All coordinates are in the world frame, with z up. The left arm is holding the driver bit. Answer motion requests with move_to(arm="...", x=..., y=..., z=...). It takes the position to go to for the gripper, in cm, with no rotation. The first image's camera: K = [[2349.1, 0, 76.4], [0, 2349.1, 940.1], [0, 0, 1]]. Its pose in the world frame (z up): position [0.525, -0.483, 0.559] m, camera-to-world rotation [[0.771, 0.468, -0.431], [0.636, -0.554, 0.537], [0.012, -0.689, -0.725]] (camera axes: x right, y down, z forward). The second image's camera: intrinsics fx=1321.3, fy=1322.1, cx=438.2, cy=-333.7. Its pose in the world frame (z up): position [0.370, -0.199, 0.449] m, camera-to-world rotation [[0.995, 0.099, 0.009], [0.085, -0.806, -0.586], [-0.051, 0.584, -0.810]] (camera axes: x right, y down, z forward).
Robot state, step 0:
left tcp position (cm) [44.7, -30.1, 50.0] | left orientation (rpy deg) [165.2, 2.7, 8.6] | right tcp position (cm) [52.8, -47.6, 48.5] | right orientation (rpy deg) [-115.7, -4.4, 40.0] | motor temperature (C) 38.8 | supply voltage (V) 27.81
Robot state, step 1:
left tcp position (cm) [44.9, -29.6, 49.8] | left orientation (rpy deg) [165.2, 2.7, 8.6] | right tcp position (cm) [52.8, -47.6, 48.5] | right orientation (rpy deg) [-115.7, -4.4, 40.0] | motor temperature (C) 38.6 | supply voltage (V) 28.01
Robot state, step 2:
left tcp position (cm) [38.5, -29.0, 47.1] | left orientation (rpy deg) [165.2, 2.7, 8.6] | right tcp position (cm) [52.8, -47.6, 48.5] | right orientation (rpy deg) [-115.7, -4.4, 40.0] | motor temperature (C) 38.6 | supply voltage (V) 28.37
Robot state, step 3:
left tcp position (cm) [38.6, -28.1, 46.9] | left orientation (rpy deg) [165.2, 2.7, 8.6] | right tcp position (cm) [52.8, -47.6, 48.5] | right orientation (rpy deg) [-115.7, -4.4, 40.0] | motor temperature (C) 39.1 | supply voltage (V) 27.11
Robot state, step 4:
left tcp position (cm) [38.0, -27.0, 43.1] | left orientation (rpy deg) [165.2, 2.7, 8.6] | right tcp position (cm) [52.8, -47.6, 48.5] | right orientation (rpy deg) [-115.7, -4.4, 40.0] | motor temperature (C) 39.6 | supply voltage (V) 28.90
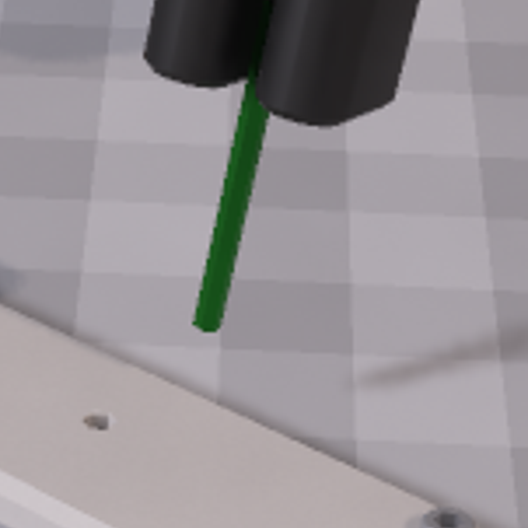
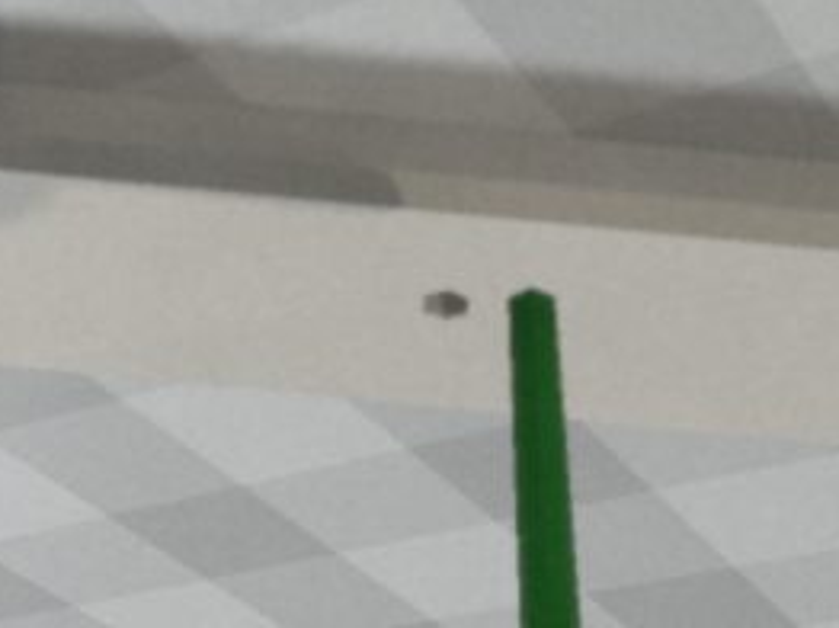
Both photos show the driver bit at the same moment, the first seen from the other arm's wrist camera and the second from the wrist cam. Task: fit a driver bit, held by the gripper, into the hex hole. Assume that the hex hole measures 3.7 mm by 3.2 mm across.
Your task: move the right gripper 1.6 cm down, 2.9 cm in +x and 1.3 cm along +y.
move_to(arm="right", x=55.7, y=-46.3, z=46.9)

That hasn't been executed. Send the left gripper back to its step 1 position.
move_to(arm="left", x=44.9, y=-29.6, z=49.8)

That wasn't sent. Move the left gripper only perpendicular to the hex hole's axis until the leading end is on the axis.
move_to(arm="left", x=37.6, y=-28.5, z=43.1)
